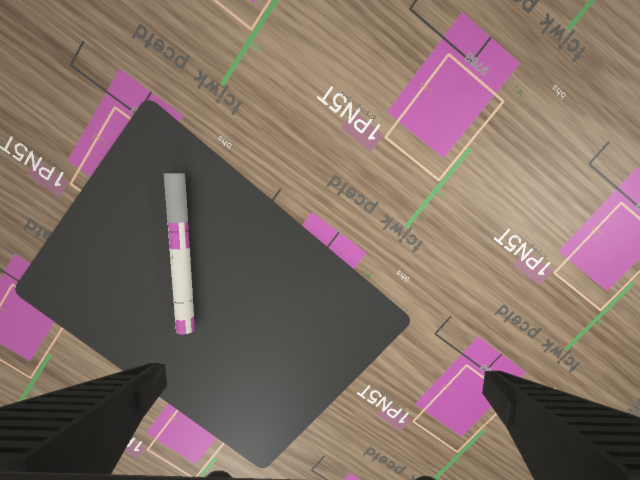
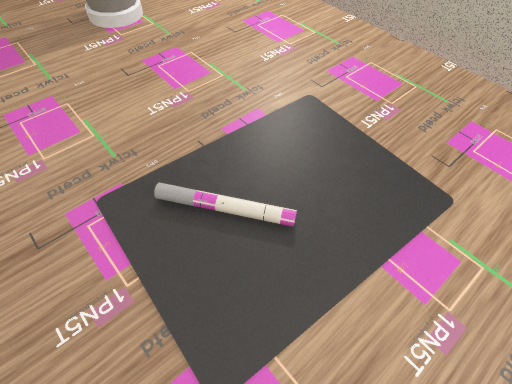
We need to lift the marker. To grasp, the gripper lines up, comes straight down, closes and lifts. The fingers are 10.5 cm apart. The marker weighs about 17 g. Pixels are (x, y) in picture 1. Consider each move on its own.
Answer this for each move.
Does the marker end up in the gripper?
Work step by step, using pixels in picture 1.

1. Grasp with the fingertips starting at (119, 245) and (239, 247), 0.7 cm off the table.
Way in: clear.
The fingers overlap it by 0.9 cm from their tips.
Width at the pads: 1.5 cm
Once gripped, the pads press on it head-on.
Weight: about 17 g
Center of mass: (180, 255), 0.8 cm horizontally from the middle of where it's gripped
The pads can hold that.
Answer: Yes.

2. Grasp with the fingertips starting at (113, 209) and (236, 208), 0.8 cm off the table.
Way in: clear.
The fingers overlap it by 0.9 cm from their tips.
Width at the pads: 1.5 cm
Once gripped, the pads press on it head-on.
Weight: about 17 g
Center of mass: (180, 255), 4.0 cm horizontally from the middle of where it's gripped
The pads can hold that.
Answer: Yes.
